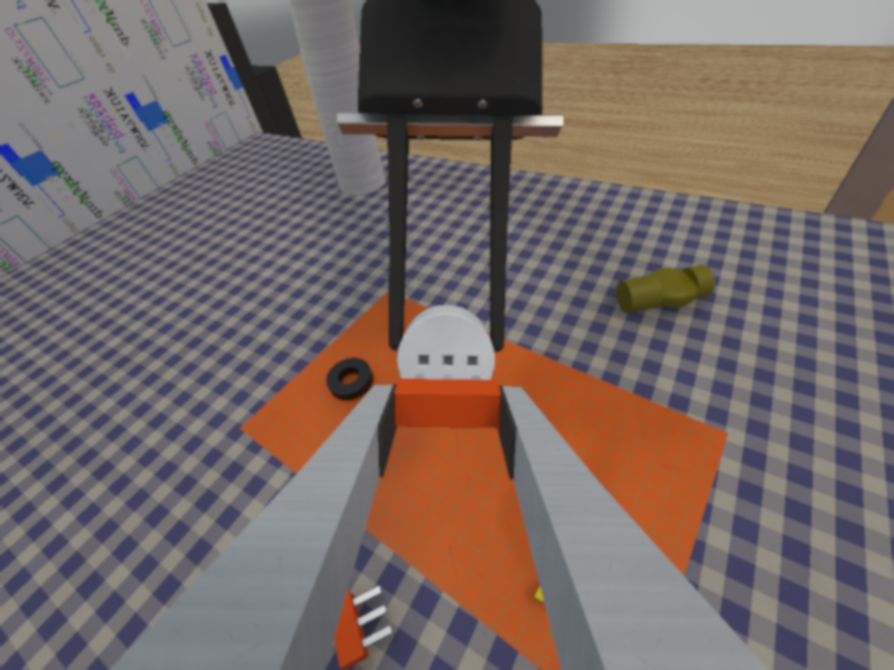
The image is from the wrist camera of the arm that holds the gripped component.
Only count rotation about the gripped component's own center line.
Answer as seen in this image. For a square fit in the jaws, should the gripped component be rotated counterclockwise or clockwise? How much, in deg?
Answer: 0°
